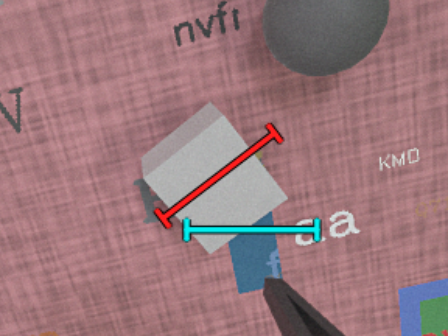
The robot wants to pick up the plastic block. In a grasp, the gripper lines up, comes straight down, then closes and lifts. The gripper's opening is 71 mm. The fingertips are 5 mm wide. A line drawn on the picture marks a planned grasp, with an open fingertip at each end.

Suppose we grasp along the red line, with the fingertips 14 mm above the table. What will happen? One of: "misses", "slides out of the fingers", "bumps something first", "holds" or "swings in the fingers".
holds
